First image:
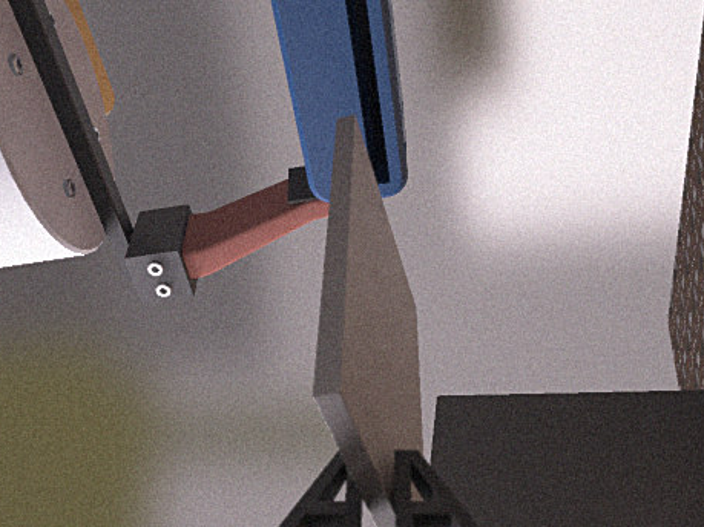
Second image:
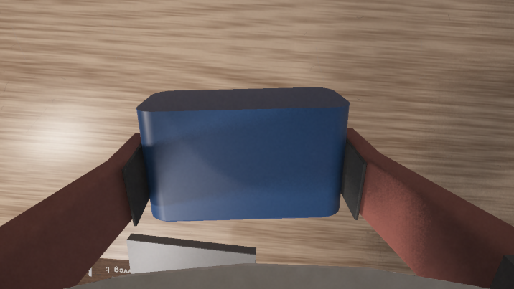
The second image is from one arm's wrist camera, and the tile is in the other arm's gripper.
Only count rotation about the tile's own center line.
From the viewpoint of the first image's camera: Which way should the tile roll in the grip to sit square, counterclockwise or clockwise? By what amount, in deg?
16 degrees clockwise
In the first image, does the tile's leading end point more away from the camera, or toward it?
Away
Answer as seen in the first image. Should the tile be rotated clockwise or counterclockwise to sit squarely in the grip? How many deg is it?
16 degrees clockwise
